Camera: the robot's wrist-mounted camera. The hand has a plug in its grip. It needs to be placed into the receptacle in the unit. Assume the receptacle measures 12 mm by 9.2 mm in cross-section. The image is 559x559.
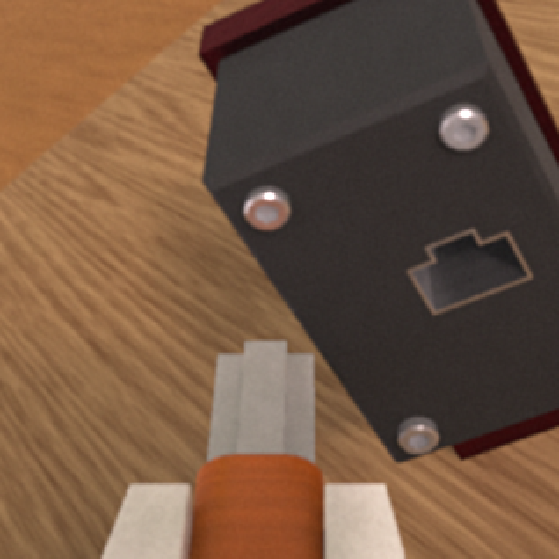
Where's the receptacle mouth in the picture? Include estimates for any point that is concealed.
[469, 273]
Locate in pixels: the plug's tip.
[266, 370]
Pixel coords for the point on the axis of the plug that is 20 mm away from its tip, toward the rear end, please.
[258, 538]
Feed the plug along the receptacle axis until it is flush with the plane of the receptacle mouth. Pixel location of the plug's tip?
[266, 368]
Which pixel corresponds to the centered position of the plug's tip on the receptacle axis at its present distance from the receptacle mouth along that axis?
[470, 276]
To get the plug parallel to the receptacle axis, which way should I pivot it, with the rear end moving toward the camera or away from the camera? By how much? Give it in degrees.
toward, 3 deg
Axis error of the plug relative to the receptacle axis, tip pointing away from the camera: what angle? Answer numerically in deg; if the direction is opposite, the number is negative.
-3
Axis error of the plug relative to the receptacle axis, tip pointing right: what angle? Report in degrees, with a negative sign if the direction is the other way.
1
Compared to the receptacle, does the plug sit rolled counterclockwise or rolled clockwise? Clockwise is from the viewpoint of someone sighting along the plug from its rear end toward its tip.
clockwise
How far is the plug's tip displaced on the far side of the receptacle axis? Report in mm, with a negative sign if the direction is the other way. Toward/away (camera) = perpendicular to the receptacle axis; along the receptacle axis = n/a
13
